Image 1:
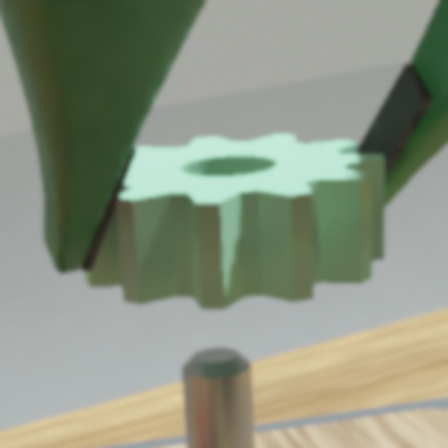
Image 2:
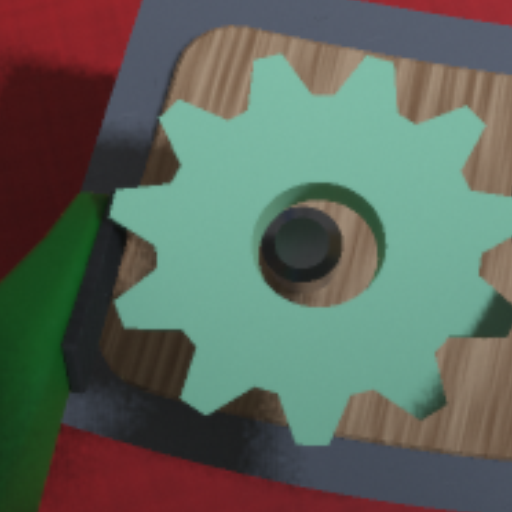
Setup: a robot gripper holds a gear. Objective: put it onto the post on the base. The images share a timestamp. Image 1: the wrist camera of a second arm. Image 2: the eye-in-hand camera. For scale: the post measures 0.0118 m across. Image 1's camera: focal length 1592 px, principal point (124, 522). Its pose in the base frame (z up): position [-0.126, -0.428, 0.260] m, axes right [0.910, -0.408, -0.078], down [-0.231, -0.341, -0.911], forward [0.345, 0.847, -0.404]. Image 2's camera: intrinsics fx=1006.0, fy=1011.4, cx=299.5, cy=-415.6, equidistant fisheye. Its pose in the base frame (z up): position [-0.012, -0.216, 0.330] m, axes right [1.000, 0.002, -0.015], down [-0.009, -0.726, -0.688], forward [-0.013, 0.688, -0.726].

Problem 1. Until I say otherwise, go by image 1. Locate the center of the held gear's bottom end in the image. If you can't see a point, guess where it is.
(232, 265)
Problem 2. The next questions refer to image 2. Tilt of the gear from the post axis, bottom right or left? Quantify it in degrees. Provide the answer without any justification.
0°
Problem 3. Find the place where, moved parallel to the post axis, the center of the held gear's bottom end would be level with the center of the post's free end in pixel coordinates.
(318, 265)
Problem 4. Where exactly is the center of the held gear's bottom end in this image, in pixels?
(318, 255)
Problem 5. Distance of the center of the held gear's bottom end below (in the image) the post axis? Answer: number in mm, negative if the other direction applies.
3.4
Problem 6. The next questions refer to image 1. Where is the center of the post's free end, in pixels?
(215, 354)
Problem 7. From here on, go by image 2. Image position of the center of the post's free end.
(301, 242)
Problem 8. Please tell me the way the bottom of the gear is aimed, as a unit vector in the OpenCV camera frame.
[0.01, 0.68, 0.73]
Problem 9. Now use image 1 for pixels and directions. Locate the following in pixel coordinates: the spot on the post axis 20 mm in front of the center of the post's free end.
(209, 236)
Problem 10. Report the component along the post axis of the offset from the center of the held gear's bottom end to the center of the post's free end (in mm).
15.6
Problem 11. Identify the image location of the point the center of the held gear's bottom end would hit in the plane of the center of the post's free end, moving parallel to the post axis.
(237, 357)
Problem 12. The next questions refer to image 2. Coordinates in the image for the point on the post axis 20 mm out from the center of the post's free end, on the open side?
(299, 226)
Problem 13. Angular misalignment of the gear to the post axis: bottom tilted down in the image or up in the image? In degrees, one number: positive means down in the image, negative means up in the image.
-1
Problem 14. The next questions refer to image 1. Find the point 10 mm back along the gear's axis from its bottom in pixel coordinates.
(230, 203)
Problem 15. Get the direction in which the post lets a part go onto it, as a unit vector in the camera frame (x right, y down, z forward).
[0.08, 0.91, 0.40]
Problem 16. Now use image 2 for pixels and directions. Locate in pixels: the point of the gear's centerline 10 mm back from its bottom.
(318, 248)
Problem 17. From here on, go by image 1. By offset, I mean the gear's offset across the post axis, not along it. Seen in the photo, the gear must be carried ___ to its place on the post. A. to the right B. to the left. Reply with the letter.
B
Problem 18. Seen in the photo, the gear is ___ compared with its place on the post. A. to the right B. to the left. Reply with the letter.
A
